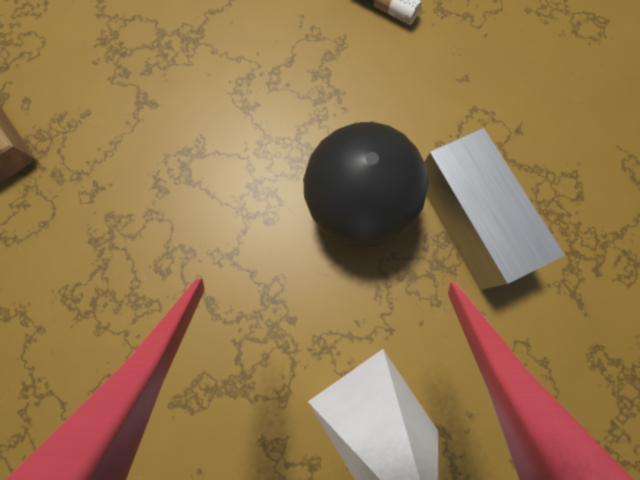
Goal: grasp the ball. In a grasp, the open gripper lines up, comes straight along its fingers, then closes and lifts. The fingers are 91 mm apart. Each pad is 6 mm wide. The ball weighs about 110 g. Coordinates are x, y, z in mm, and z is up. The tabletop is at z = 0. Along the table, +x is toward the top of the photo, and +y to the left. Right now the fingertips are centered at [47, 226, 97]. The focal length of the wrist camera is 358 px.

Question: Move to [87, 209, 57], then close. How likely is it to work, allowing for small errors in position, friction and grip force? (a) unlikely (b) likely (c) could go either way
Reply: a

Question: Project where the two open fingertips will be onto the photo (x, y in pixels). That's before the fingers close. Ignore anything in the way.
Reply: [268, 212] and [449, 215]

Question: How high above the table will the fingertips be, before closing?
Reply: 57 mm

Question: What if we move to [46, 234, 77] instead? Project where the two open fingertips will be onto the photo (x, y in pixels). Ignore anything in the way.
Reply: [201, 291] and [415, 295]
